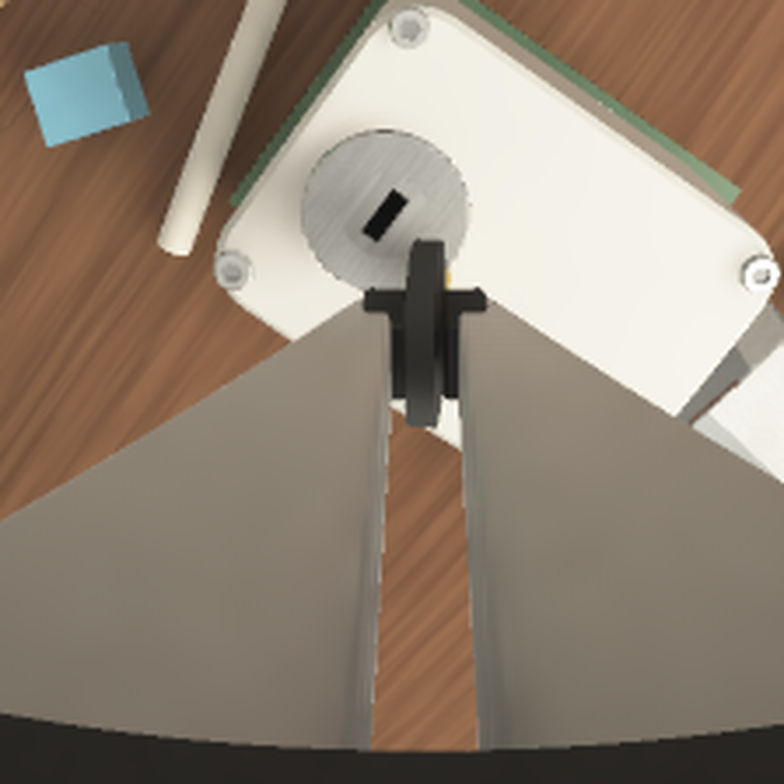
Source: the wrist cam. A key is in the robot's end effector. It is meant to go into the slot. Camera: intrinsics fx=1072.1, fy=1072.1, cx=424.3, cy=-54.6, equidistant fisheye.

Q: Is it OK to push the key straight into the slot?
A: No. Tilt the key's tail end 4 deg right and 6 deg away from the camera, pivoting on its tip. Turn it 36 deg clockwise, as seen from its tail end. Move the key 10.2 mm left and 10.1 mm toward the camera. Then slide it straight in.
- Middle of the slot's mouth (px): (385,215)
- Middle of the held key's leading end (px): (442,279)
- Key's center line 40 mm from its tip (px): (422,345)
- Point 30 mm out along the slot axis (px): (373,274)
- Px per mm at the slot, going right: 6.2
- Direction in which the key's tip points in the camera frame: [0.08, 0.10, 0.99]
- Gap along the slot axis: 0.4 mm
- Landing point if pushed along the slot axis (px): (442,279)
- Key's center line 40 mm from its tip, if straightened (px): (443,379)
